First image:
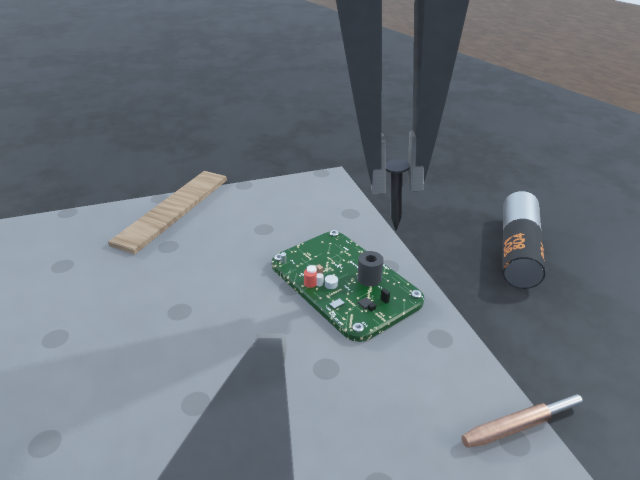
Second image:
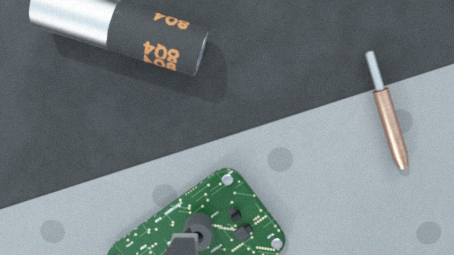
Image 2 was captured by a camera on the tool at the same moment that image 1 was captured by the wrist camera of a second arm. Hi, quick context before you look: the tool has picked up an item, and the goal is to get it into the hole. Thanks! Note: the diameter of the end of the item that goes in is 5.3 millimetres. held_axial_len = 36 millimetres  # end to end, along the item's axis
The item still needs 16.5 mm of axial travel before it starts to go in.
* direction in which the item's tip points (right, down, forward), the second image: [0.00, -0.27, 0.96]

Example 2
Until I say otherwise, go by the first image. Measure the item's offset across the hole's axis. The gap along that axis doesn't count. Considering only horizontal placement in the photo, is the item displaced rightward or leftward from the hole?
It's displaced rightward.

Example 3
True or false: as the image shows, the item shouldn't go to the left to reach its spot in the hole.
False
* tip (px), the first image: [396, 230]
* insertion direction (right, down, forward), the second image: [0.00, -0.19, 0.98]

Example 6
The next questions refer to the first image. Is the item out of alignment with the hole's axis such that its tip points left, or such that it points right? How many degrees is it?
right, 4.9°

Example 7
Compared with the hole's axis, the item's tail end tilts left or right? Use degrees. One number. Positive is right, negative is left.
-4.9
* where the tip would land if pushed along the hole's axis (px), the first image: [392, 256]
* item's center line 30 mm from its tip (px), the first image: [396, 177]
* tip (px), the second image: [188, 228]
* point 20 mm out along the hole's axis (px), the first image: [373, 226]
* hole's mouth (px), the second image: [196, 237]
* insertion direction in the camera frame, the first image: [-0.01, 0.81, 0.58]

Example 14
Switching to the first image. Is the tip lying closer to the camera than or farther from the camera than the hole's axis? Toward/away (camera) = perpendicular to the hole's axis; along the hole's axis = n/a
farther
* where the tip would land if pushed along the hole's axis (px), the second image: [192, 212]
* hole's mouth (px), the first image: [371, 258]

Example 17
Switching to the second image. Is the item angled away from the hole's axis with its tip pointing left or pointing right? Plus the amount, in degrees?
Unclear from this view: probably between 18.0° left and 11.0° right. A closer look or another angle would help.
